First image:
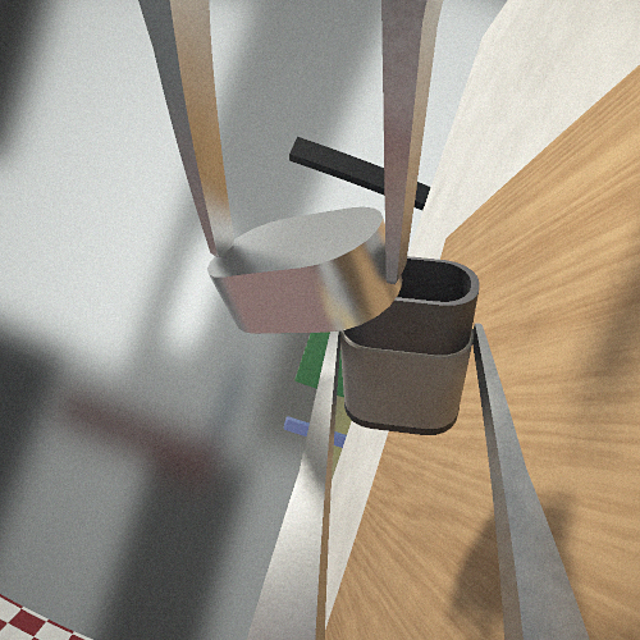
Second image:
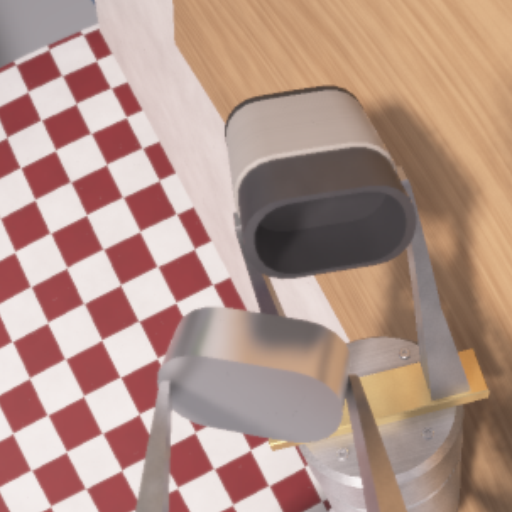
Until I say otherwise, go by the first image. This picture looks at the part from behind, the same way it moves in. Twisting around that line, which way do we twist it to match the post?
Counterclockwise.
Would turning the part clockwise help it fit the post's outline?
No.
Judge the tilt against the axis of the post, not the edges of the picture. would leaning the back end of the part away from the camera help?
no
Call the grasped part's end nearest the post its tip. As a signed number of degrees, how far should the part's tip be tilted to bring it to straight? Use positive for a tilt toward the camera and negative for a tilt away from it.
-5°
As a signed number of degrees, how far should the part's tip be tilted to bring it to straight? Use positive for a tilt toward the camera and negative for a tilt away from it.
-5°
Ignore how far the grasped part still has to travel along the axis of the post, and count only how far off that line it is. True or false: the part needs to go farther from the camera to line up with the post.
True
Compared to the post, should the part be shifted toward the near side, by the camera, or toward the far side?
Toward the far side, 21.6 mm.
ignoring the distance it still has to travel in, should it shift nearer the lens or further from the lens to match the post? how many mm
further from the lens, 21.6 mm
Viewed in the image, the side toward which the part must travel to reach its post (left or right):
Right
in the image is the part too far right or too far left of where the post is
too far left
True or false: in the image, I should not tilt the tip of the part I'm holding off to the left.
False
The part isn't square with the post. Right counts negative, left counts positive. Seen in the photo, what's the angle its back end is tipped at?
17°
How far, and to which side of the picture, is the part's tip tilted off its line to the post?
17° to the right
